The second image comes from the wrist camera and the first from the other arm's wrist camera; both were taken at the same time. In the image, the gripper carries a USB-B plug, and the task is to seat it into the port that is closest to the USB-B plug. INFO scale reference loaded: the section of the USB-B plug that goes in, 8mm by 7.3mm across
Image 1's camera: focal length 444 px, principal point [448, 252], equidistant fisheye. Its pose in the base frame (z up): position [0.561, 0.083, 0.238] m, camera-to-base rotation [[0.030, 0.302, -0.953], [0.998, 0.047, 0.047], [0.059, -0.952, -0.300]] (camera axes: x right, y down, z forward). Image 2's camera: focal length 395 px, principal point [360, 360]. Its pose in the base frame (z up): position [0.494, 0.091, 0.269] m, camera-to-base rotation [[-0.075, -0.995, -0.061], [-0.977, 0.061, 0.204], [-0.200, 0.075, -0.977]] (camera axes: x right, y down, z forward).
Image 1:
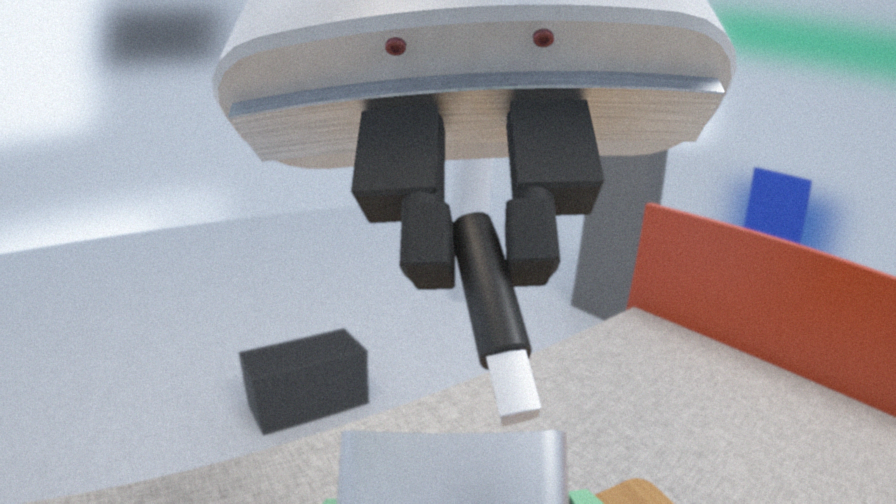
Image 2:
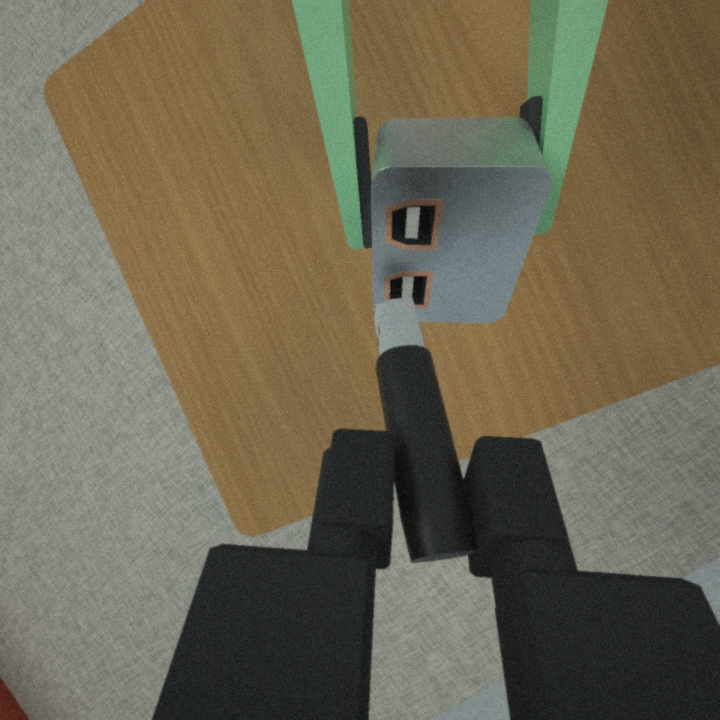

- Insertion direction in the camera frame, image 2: [0.08, -0.80, 0.60]
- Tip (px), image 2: [392, 311]

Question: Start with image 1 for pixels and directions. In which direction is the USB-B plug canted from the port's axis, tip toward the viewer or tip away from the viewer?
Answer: Toward

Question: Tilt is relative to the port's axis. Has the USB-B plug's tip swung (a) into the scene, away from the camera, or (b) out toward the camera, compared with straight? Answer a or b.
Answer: b
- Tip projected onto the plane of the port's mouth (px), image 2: [393, 290]
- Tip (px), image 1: [520, 417]

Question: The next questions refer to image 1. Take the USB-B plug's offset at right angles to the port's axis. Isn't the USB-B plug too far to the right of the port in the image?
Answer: Yes
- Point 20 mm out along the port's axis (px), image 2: [407, 365]
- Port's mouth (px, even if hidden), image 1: [504, 451]
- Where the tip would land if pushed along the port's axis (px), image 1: [521, 451]
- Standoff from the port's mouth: 6.2 mm
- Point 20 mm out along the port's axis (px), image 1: [501, 347]
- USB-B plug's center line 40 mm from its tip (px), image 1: [477, 245]
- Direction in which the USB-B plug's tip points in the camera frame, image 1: [0.16, 0.78, -0.60]
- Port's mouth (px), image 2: [407, 290]

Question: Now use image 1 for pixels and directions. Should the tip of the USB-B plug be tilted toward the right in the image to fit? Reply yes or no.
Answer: no

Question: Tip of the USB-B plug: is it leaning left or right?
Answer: Right.
